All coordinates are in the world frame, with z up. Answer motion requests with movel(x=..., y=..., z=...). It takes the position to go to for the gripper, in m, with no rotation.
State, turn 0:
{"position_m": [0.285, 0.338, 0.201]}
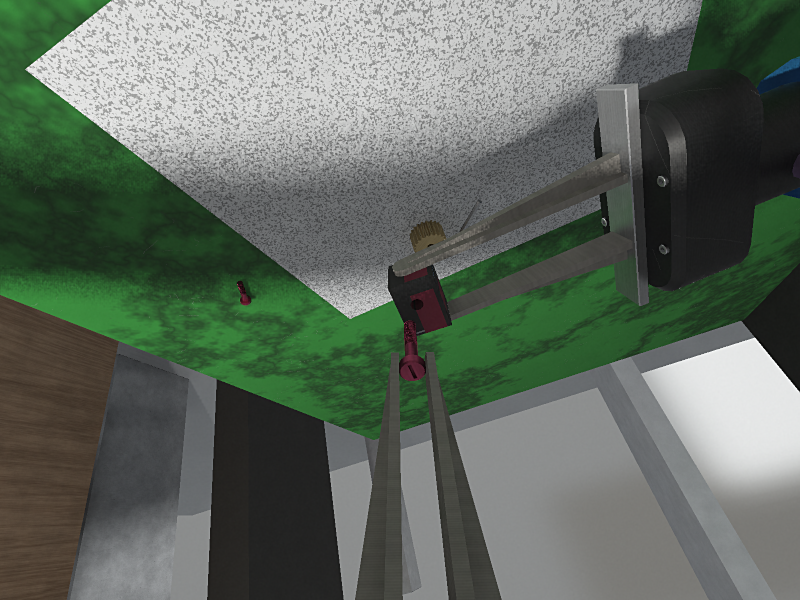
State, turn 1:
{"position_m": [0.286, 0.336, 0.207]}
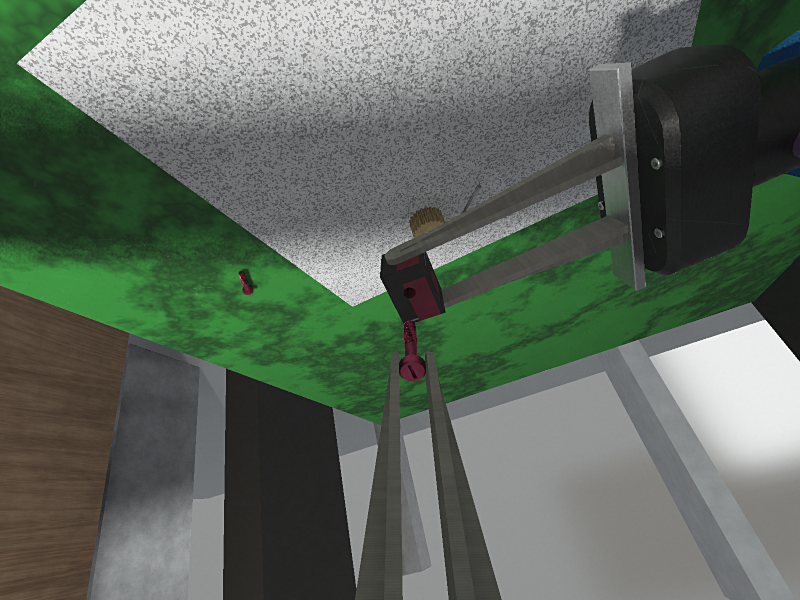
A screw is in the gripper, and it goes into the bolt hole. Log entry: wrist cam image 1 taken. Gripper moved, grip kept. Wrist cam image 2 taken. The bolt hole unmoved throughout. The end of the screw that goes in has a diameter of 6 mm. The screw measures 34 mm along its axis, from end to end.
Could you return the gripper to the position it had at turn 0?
movel(x=0.285, y=0.338, z=0.201)
